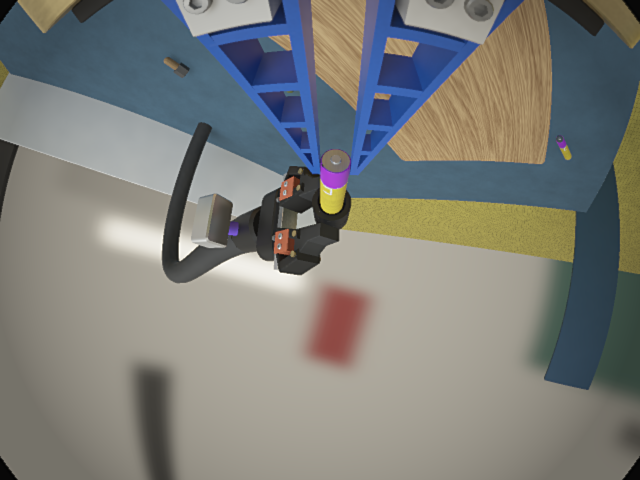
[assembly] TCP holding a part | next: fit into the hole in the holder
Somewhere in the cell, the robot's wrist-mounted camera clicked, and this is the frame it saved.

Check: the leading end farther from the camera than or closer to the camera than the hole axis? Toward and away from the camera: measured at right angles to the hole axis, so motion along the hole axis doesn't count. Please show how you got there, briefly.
Leading end at (331, 203), hole at (331, 201)
Gap along the axis ≈ 2.9 mm
Pushed straight in, it lands at (331, 205)
Its miss has a component of 3.8 px closer to the camera
Scale that way ≈ 1.39 px/mm
Offset = 3.8 / 1.39 = 2.7 mm
Answer: Closer

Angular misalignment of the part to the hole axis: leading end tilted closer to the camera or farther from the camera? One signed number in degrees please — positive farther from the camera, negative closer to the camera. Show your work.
If it were straight, the part would be seen about 22° from end-on
It's seen about 24° from end-on
Its back end leans 24 - 22 = 2° farther from the camera, so its leading end points closer to the camera
Answer: -2
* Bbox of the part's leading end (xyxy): [320, 193, 342, 213]
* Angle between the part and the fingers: 3°
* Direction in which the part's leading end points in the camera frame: [0.01, 0.26, 0.97]
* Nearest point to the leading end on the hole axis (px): (331, 199)
